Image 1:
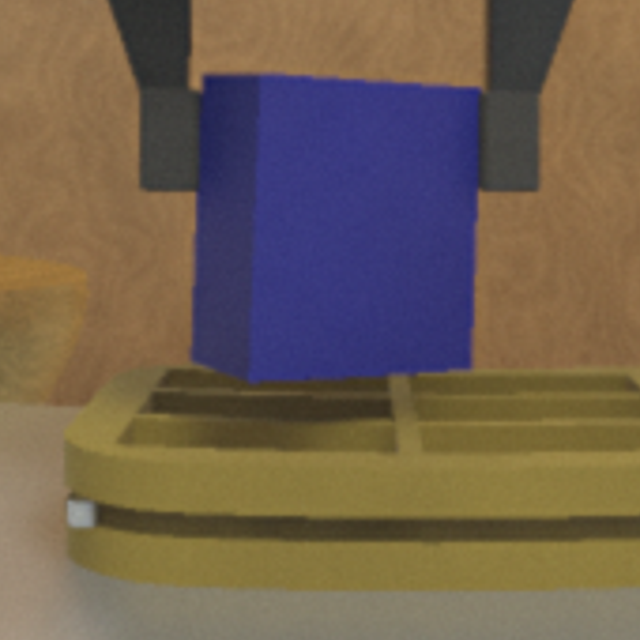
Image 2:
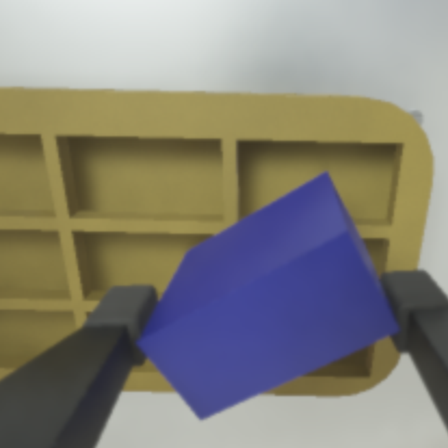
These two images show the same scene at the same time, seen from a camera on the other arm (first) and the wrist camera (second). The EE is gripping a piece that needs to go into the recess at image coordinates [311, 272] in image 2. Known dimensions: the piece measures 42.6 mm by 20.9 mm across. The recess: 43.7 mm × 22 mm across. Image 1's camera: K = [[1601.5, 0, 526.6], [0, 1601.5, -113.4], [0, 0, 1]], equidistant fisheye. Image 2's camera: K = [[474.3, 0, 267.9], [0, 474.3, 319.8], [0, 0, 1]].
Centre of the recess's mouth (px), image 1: (268, 406)
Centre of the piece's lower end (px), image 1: (332, 367)
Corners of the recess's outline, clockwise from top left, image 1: (152, 391), (392, 397), (394, 420), (136, 413)
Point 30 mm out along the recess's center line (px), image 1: (269, 237)
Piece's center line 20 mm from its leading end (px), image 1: (336, 249)
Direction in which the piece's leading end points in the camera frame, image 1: [-0.04, 0.99, -0.16]
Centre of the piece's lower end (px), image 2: (273, 246)
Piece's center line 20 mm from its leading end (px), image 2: (271, 275)
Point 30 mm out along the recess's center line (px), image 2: (319, 318)
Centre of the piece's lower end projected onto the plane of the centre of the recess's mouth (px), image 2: (273, 236)
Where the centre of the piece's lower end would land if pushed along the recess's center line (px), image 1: (332, 419)

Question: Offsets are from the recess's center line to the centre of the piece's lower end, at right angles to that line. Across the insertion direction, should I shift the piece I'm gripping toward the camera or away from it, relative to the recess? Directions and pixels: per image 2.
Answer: I should shift it away from the camera.

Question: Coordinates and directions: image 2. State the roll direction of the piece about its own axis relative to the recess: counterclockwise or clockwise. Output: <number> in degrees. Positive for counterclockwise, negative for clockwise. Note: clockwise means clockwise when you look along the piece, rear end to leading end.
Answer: 32

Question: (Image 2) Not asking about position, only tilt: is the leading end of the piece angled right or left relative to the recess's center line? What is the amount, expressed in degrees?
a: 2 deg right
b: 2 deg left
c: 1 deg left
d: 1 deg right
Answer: a

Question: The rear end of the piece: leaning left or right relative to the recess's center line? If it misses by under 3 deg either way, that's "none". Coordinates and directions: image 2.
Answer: none

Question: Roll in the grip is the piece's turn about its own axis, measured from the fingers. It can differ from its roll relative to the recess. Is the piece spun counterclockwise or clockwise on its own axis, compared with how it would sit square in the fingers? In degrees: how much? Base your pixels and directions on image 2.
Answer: Counterclockwise, 27 deg

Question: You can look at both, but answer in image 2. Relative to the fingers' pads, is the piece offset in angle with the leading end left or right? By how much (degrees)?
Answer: Right, 2 deg

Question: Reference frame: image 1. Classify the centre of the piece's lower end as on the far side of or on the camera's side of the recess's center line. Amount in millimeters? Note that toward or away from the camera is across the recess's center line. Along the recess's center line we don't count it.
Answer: Camera's side, 11 mm

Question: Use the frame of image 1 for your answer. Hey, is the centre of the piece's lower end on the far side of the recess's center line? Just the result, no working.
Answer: No
